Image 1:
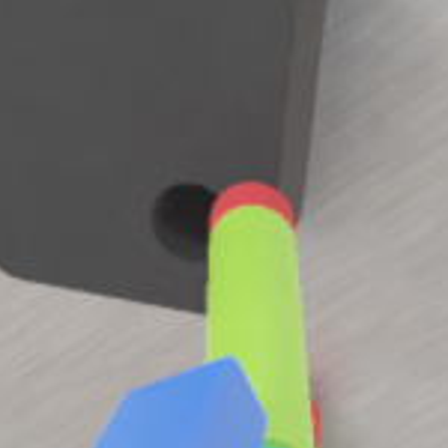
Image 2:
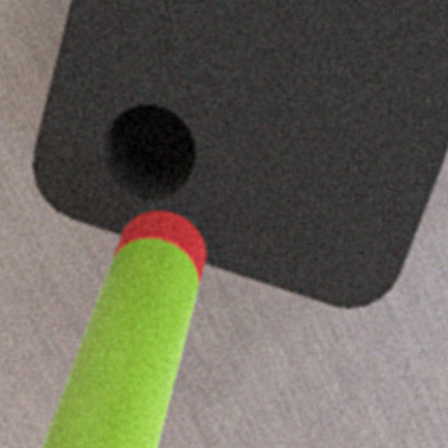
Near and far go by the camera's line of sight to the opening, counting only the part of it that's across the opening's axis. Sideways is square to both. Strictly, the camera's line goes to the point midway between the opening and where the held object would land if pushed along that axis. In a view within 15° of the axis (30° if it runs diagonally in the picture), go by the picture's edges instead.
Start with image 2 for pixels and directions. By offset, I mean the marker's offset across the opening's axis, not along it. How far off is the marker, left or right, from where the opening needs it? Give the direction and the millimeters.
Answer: 2.3 mm right

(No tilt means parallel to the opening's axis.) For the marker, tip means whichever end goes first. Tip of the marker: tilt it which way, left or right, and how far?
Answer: 4° to the left

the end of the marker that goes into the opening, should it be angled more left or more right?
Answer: left

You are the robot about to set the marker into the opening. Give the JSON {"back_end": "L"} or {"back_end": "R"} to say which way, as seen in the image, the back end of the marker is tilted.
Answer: {"back_end": "L"}

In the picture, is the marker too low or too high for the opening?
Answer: It's too low in the picture.

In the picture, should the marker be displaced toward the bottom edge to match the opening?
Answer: No

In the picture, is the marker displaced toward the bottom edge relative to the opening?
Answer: Yes

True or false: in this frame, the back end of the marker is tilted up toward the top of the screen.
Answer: False

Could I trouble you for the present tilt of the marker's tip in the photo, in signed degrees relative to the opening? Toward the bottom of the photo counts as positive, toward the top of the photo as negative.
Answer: -12°

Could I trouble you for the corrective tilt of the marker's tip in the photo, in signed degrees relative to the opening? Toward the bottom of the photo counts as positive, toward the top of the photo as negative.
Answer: +12°
